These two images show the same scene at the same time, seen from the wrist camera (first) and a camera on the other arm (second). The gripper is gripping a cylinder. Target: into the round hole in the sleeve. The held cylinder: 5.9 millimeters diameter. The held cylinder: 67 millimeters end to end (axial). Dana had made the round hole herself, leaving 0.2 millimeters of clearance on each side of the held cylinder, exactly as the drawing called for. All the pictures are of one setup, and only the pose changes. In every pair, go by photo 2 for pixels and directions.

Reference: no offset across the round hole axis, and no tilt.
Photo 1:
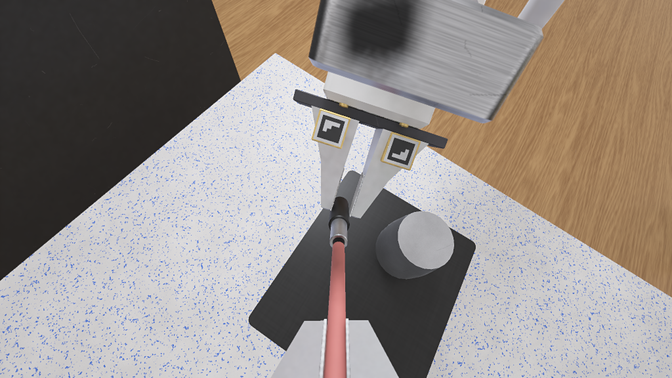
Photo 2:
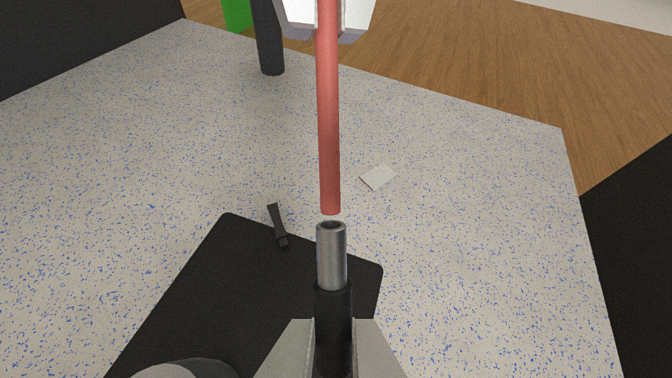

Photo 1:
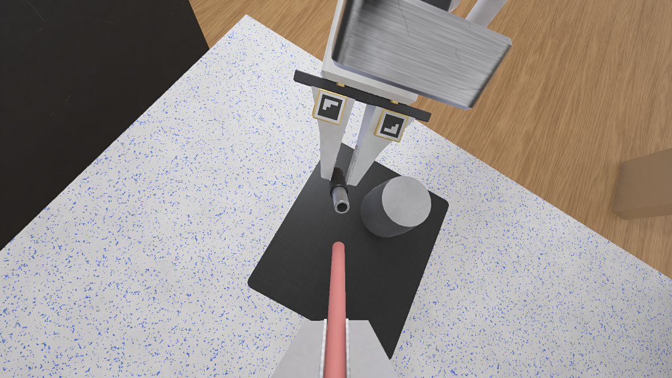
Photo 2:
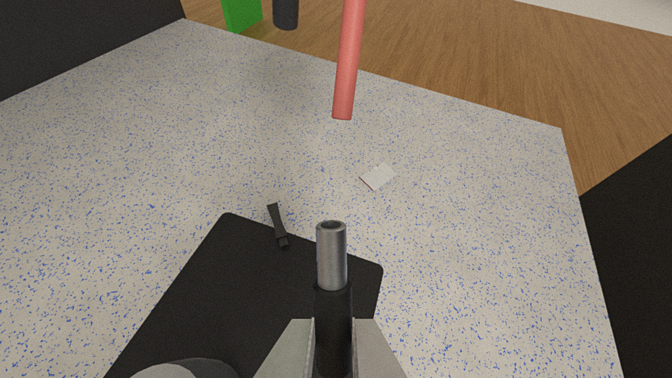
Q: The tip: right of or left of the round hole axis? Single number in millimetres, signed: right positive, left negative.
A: 3.6
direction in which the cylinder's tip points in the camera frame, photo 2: [-0.12, 0.95, 0.30]
